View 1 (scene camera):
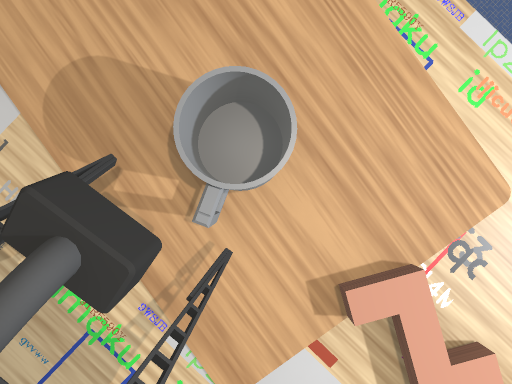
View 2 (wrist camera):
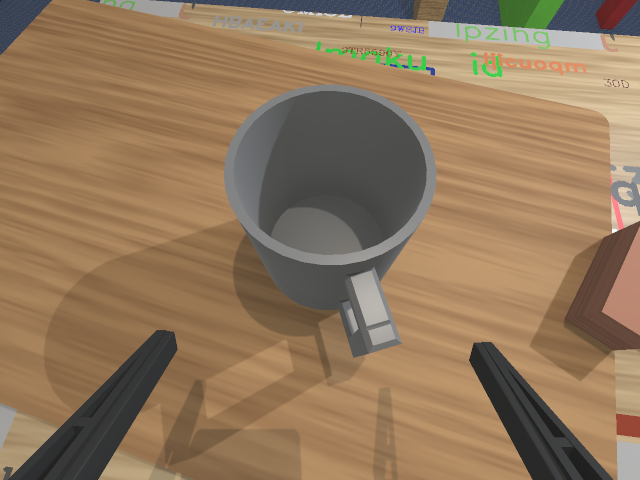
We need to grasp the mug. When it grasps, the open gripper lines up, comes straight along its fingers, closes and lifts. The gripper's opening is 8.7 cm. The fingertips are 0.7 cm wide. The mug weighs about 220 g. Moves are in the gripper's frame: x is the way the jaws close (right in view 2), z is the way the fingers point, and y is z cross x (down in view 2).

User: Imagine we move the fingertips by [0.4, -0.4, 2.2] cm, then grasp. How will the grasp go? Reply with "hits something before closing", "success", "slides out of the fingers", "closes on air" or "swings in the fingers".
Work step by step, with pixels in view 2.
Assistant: Open fingertips: [211, 289] and [457, 298]
Their height above the table: 7.7 cm
Way in: clear.
The fingers overlap it by 0.4 cm from their tips.
Width at the pads: 1.1 cm
Once gripped, the pads press on it about 10° from head-on.
Weight: about 220 g
Center of mass: [330, 232]
The pads can hold that.
Answer: success

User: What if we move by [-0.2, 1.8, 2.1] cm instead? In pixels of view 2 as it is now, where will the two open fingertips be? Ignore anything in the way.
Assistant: [203, 339] and [433, 348]
